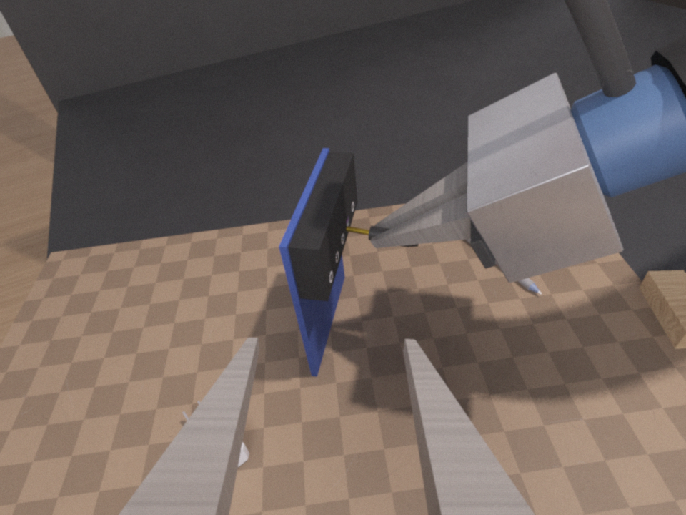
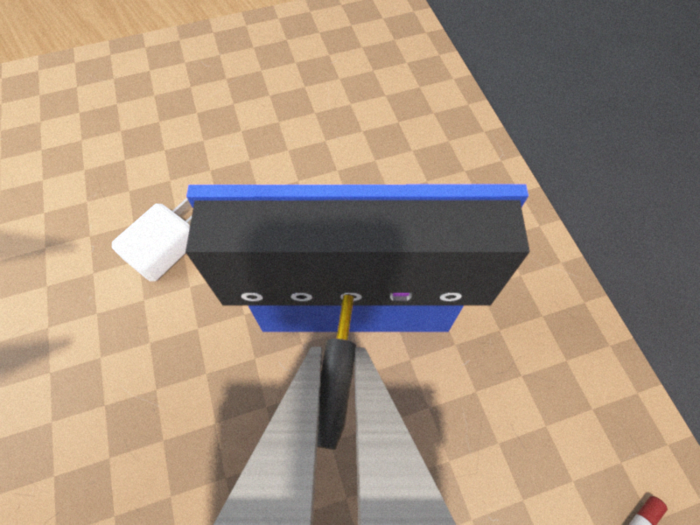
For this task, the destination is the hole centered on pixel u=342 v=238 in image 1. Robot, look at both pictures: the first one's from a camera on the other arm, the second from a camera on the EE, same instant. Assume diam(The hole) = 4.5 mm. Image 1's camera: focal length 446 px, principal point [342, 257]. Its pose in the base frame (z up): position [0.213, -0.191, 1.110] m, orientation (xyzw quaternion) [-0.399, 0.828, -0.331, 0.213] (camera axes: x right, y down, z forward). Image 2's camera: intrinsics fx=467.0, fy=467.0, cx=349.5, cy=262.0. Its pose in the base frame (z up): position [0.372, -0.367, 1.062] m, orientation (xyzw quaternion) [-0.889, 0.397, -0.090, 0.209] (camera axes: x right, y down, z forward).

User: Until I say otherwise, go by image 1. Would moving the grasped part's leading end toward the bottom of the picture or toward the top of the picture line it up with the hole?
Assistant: Down
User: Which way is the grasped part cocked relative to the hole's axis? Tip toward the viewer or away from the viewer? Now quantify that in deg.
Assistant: 5° away
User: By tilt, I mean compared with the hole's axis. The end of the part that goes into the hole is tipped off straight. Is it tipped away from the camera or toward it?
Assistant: away
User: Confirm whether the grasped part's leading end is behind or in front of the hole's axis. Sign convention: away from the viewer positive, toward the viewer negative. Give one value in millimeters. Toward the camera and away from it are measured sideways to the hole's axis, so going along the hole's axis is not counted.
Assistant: -7.9
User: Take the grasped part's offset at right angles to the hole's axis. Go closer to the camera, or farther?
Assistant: Farther.
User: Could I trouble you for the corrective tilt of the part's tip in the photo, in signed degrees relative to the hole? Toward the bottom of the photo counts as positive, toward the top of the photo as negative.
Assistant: +6°
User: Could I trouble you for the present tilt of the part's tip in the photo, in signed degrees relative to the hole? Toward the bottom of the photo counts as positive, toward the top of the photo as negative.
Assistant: -6°
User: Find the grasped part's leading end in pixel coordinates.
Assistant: [346, 228]
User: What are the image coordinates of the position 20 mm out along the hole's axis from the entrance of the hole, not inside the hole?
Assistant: [369, 240]
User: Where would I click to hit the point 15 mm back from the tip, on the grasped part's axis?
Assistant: [366, 232]
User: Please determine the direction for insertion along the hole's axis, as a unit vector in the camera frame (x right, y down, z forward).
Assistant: [-0.97, -0.08, 0.21]
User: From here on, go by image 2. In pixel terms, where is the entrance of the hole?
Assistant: [351, 296]
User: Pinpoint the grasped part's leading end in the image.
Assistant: [348, 295]
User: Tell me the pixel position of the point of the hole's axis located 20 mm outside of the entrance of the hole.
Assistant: [351, 347]
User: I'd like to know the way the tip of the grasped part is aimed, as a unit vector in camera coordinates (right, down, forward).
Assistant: [0.14, -0.89, 0.42]
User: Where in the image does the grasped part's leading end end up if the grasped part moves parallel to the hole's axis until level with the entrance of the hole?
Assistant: [348, 285]
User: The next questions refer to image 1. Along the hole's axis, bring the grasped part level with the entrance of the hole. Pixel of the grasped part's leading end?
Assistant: [341, 228]
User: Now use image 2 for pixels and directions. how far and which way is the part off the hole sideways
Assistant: 0.9 mm left
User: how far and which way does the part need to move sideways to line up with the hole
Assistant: 0.9 mm right
